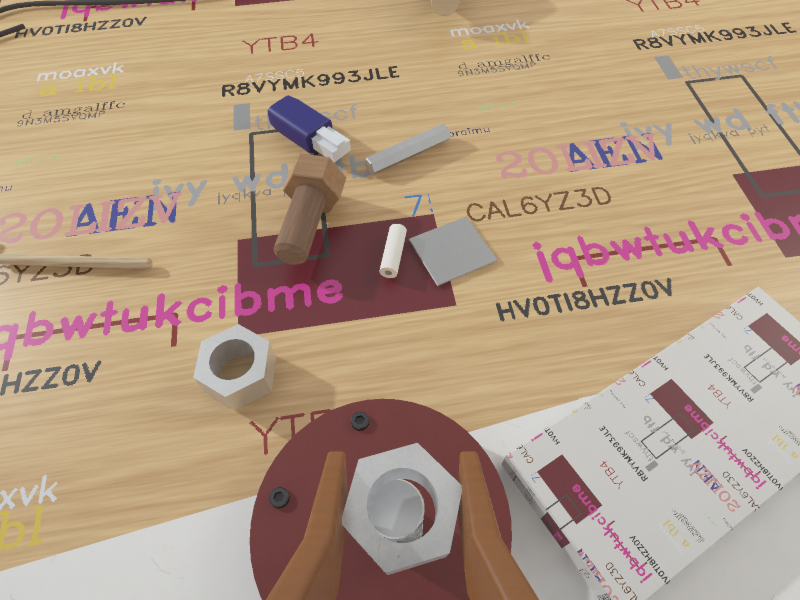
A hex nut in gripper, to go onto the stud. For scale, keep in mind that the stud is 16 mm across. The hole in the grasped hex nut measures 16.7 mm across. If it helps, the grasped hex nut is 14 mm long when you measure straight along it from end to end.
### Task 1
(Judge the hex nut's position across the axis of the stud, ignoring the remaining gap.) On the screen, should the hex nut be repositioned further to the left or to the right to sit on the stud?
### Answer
It should be repositioned further to the left.
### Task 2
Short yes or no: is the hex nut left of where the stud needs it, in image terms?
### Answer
No
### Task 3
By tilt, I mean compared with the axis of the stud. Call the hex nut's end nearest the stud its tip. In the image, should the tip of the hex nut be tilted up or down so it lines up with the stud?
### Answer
down
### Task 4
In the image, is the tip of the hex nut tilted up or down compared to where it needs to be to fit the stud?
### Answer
up
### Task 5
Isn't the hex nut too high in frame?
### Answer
No
